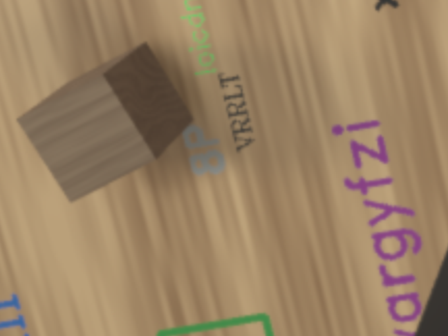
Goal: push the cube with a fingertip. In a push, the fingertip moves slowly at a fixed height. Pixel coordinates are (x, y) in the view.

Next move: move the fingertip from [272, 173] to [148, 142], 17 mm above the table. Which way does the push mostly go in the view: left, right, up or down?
left

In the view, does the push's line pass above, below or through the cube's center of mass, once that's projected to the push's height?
Through it

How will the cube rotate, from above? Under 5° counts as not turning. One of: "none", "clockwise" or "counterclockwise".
none
